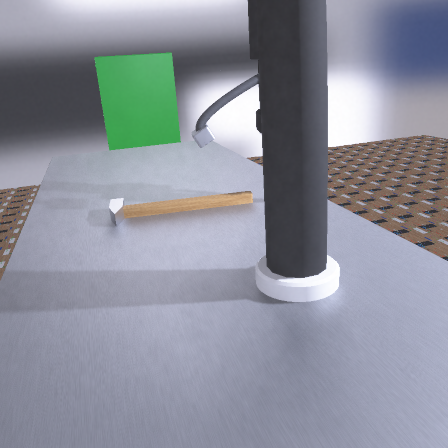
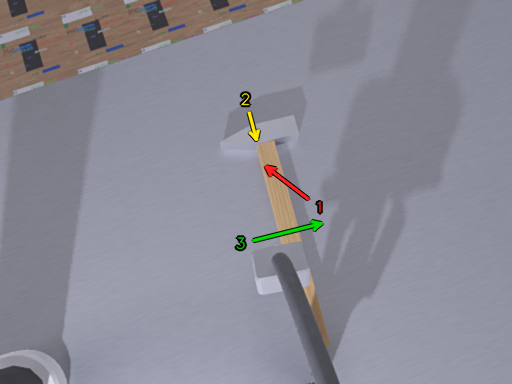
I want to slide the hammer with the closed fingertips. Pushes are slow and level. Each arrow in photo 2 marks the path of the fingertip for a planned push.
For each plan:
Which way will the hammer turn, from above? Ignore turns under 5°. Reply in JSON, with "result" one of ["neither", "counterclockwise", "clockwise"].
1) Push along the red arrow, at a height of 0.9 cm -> {"result": "clockwise"}
